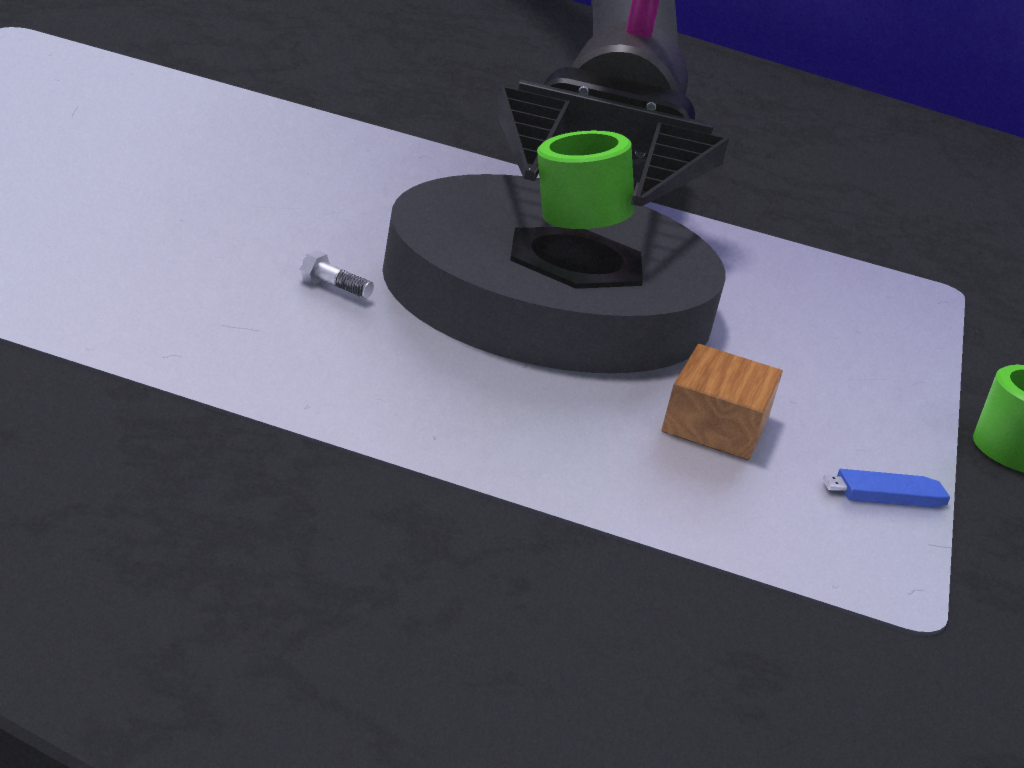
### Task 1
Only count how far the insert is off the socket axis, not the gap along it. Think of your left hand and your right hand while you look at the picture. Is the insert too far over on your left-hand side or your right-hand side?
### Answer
It's too far over on the right-hand side.
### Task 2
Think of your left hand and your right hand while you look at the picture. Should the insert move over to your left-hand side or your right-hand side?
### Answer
It should move over to the left-hand side.
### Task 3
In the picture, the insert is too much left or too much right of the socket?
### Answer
Too much right
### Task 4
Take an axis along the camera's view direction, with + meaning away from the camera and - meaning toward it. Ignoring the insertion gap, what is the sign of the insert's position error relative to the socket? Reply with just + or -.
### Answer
+
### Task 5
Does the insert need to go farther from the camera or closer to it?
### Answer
Closer to the camera, by 6.7 mm.
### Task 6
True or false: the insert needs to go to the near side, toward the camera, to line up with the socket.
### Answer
True
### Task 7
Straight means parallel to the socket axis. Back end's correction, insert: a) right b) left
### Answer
a
